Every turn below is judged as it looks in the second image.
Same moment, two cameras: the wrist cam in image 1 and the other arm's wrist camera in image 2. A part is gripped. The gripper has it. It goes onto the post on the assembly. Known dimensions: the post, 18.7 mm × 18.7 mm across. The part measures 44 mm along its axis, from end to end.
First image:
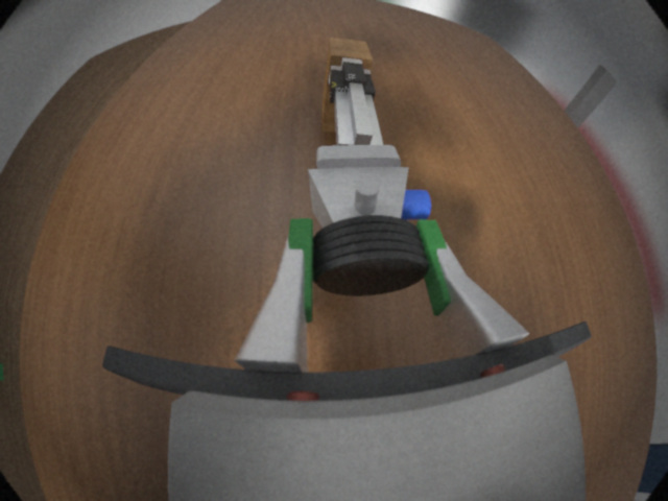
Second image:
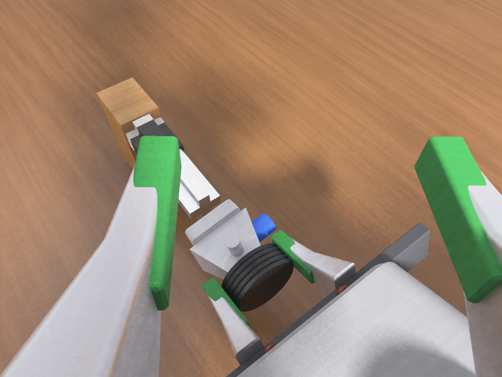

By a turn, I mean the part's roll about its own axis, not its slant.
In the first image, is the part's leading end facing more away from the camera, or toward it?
away
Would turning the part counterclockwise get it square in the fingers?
no
